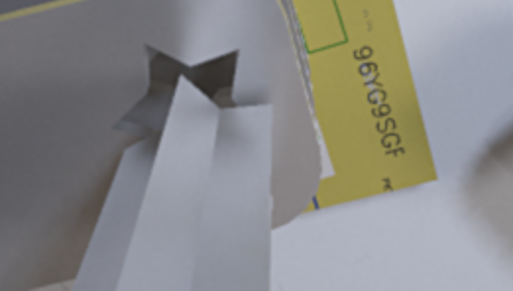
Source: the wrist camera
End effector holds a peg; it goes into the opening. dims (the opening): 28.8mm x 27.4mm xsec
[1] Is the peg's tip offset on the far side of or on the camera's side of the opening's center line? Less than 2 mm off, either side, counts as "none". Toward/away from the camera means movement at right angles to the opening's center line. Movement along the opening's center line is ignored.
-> Far side
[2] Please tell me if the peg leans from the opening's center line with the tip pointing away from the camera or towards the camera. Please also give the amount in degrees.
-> Away, 2 degrees
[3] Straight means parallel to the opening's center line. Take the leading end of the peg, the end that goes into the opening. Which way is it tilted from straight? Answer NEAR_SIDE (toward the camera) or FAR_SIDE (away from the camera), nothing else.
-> FAR_SIDE
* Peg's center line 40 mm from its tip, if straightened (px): (189, 276)
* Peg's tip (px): (206, 150)
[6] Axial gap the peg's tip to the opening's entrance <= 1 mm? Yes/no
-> No
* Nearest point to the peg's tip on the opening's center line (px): (186, 116)
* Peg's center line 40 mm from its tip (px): (185, 267)
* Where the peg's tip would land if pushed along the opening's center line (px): (207, 142)
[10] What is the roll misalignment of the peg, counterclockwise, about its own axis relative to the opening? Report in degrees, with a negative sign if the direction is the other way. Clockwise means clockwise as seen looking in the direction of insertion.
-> -15
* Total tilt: 2 degrees
